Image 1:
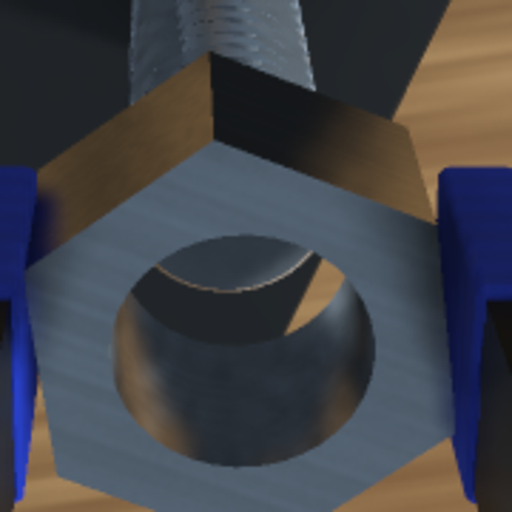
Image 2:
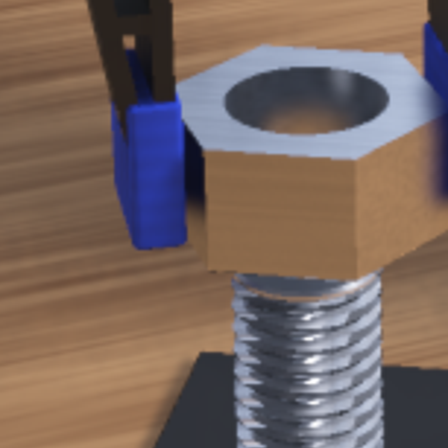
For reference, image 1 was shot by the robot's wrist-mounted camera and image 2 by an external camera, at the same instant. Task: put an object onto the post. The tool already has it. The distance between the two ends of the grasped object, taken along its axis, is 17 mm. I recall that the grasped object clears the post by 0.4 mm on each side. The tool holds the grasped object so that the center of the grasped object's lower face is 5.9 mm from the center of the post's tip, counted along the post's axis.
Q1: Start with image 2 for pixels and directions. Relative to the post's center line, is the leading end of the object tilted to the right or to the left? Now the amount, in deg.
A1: 0 deg

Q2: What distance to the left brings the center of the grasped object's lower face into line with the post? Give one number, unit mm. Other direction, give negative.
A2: +1
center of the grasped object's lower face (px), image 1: (234, 242)
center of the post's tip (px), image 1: (227, 201)
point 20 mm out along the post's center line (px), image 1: (236, 324)
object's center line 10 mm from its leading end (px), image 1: (239, 304)
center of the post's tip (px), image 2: (306, 258)
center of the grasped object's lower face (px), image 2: (309, 219)
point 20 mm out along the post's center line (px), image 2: (302, 118)
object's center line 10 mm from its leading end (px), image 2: (307, 149)
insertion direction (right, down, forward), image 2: [-0.03, 0.91, 0.41]
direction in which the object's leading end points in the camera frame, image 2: [-0.03, 0.91, 0.41]
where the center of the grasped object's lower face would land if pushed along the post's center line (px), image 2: (310, 260)
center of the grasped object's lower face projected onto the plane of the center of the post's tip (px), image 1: (232, 208)
